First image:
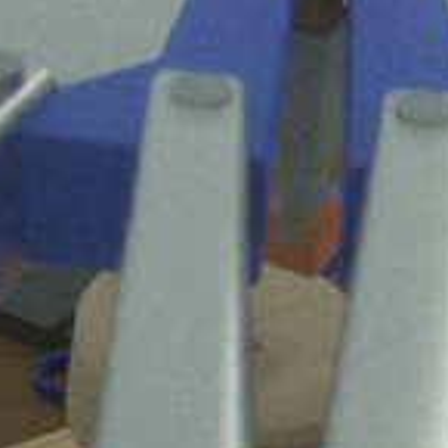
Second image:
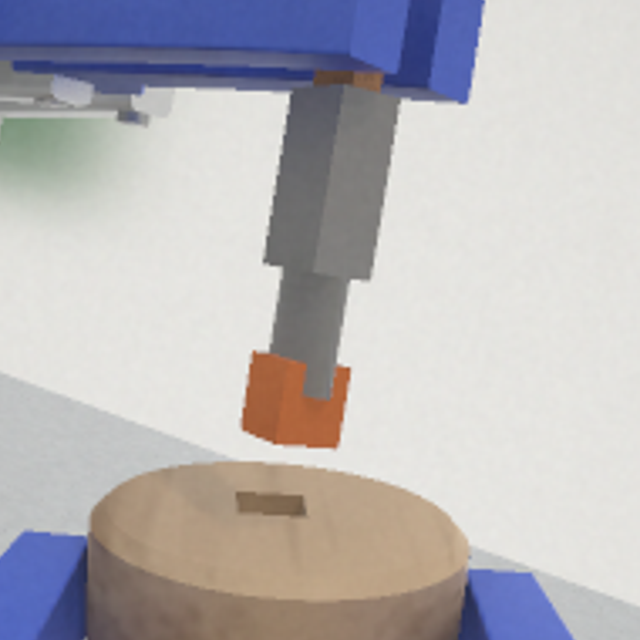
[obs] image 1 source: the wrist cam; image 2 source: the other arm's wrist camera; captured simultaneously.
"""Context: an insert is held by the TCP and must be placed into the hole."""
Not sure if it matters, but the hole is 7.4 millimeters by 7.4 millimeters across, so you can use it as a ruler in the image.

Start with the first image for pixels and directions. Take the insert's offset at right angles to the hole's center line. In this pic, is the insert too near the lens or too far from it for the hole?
Too far

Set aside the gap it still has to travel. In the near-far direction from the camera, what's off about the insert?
It's too far from the camera.

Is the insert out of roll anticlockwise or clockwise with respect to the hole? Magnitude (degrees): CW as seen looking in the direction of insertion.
anticlockwise, 27°

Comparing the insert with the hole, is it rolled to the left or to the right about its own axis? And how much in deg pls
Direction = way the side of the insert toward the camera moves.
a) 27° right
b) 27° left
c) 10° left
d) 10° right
a

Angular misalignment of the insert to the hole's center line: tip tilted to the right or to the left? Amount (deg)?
right, 8°

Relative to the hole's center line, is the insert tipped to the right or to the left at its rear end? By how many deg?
left, 8°

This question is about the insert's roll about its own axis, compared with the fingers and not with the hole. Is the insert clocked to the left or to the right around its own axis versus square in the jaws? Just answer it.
left
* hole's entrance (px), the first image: (224,338)
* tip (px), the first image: (299,257)
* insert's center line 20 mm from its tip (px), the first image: (310,122)
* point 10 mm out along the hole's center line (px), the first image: (237,277)
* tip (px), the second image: (288,439)
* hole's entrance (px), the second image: (271,504)
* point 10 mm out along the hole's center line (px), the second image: (278,413)
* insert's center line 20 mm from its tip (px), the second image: (321,235)
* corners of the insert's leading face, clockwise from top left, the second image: (239,430), (301,434), (338,449), (275,445)
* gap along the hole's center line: 0.0099 m
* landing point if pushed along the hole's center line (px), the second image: (280,536)
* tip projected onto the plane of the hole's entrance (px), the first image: (285,316)
